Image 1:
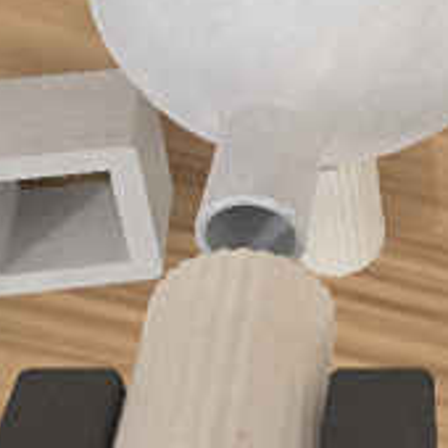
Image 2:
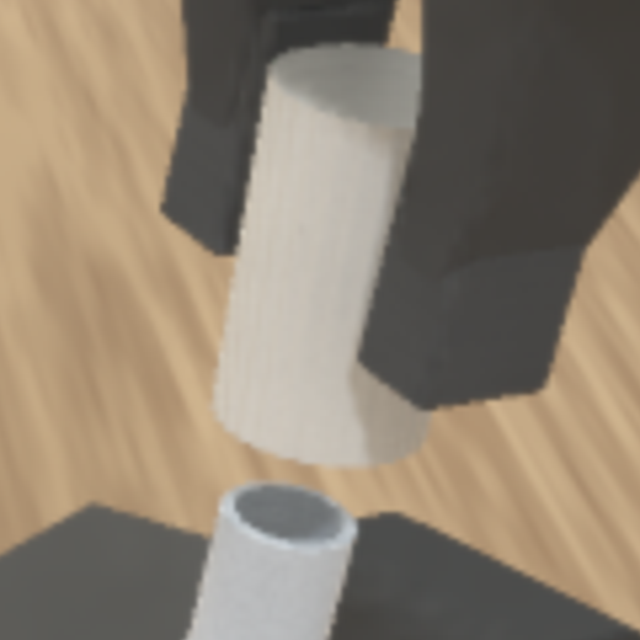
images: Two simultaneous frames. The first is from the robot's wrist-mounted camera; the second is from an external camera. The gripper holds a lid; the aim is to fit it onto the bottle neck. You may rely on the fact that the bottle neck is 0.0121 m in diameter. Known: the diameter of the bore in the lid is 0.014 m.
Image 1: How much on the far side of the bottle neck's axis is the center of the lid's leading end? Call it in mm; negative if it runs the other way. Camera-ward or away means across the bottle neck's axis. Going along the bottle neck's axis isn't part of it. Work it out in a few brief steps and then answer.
Image 1: leading end at (243, 314), bottle neck at (250, 237)
Image 2: leading end at (319, 418), bottle neck at (289, 513)
Let g be the gap along the axis, d the offset away from image 1's camera, and s the offset to the right in image 1
s ≈ 1.0 mm
In image 1 it looks 7.4 mm out along the axis: 0.76 g + 0.65 d = 7.4
In image 2 it looks 0.5 mm across the axis (right is positive): 0.88 d - 0.47 s = 0.5
Solving: g = 8.8 mm, d = 1.1 mm
Final answer: 1.1
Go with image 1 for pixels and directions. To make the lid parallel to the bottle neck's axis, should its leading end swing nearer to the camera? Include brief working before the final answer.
If it were straight, the lid would be seen about 52° from end-on
It's seen about 50° from end-on
Its back end leans 52 - 50 = 2° nearer to the camera, so its leading end points further from the camera
Final answer: yes
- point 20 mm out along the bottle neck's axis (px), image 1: (211, 404)
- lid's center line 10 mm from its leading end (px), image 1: (228, 400)
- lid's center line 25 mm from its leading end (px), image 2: (372, 143)
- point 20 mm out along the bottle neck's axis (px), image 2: (341, 305)
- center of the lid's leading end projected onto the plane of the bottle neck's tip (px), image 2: (296, 507)
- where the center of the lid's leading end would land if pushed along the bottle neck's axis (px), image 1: (258, 246)
